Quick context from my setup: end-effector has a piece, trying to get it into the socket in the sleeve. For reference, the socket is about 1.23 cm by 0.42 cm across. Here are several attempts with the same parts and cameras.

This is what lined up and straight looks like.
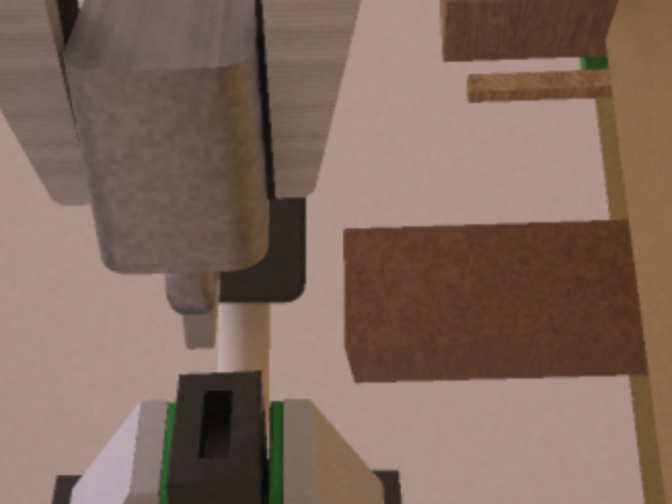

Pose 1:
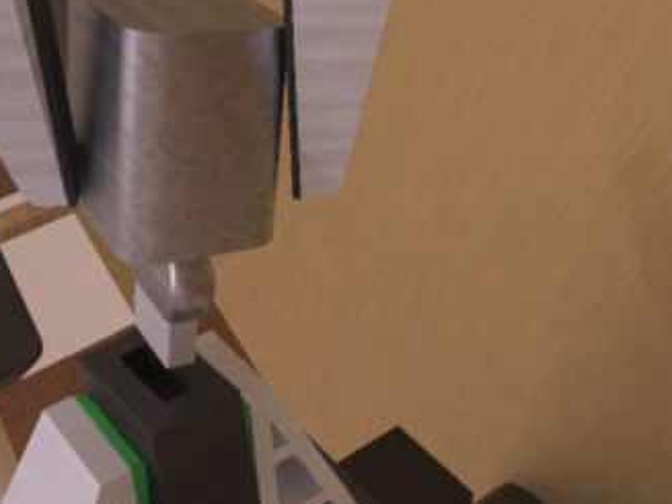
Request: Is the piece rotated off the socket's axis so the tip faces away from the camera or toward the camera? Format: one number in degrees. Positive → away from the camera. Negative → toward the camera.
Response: -4

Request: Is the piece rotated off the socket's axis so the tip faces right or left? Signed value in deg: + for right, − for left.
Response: -12

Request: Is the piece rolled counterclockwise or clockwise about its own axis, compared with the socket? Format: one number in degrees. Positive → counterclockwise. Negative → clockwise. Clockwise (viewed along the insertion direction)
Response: -8

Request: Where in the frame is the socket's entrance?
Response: x=155, y=372

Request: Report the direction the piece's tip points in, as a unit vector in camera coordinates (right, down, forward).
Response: [-0.11, 0.93, 0.36]

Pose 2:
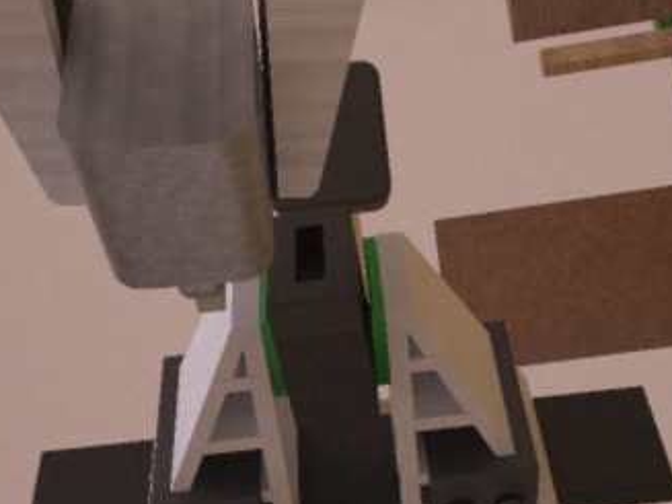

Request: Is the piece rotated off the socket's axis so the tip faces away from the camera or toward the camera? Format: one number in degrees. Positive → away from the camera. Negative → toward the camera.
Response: 20

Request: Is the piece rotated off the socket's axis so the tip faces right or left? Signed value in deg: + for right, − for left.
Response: -3

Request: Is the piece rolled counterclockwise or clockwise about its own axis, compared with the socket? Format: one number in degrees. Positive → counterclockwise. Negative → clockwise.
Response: 0

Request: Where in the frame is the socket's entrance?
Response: x=309, y=252

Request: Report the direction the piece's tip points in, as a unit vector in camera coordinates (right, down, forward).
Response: [0.00, 0.61, 0.79]

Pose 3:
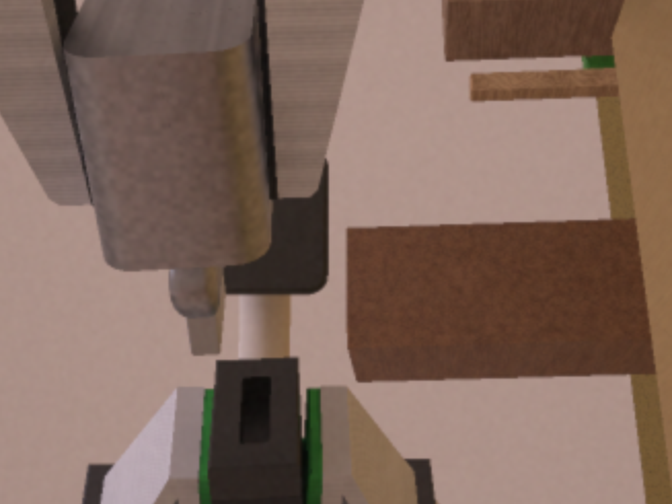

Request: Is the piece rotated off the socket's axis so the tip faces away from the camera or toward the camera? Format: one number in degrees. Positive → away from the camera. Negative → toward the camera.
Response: -4

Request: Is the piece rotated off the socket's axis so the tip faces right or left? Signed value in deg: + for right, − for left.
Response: 1

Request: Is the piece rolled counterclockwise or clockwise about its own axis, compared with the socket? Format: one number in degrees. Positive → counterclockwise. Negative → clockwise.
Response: 0

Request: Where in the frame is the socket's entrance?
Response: x=255, y=408

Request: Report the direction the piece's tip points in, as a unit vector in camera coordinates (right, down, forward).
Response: [0.03, 0.87, 0.50]

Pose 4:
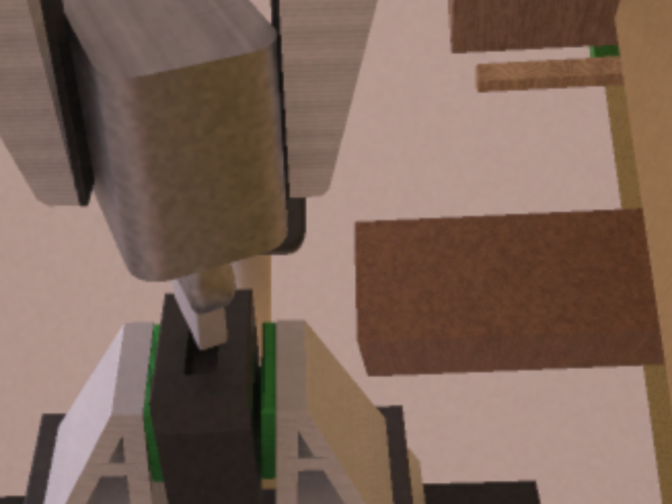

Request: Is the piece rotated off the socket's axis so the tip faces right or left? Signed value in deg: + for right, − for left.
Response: -1

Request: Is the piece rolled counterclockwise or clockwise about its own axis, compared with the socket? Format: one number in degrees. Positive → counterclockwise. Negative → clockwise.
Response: 22

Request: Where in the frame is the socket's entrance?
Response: x=203, y=340

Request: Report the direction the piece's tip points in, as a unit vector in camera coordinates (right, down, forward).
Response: [-0.01, 0.83, 0.56]

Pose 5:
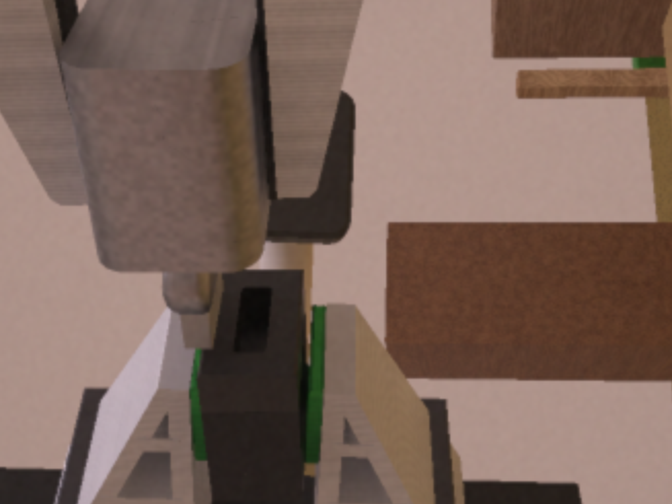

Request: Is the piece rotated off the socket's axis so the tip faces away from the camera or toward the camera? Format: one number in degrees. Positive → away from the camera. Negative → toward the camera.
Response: 0

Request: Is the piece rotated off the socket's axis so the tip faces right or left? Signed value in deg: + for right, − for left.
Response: 0

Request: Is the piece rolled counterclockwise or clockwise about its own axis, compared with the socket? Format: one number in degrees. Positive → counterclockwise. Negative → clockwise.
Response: -1

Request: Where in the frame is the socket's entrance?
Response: x=253, y=318

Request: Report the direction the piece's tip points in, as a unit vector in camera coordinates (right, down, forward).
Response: [-0.01, 0.83, 0.56]

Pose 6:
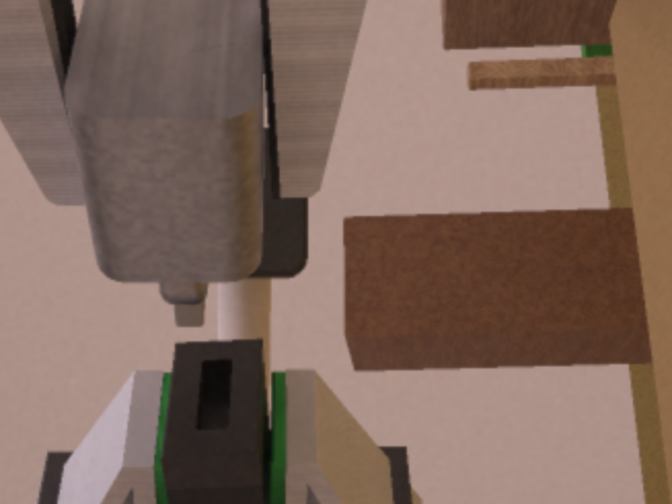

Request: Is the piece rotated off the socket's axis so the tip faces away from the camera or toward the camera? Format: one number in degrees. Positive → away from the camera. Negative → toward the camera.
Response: 12

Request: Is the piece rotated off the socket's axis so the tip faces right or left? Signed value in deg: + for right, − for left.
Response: -1

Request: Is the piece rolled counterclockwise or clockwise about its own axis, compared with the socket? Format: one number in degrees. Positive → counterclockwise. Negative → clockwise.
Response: 0

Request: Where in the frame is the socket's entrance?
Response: x=214, y=393

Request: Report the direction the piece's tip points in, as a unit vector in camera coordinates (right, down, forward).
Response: [-0.07, 0.69, 0.72]

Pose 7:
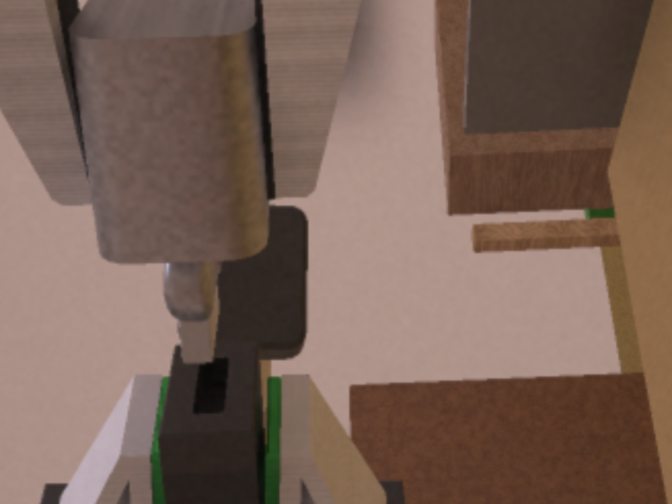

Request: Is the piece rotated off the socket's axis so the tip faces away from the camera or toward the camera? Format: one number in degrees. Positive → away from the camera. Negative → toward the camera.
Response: 0

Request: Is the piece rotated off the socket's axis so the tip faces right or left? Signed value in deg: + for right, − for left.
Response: 0

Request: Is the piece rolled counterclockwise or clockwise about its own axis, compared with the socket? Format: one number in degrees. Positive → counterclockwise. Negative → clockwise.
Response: 0

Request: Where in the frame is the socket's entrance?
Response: x=211, y=384

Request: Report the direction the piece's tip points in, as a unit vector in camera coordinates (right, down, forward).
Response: [0.01, 0.91, 0.42]
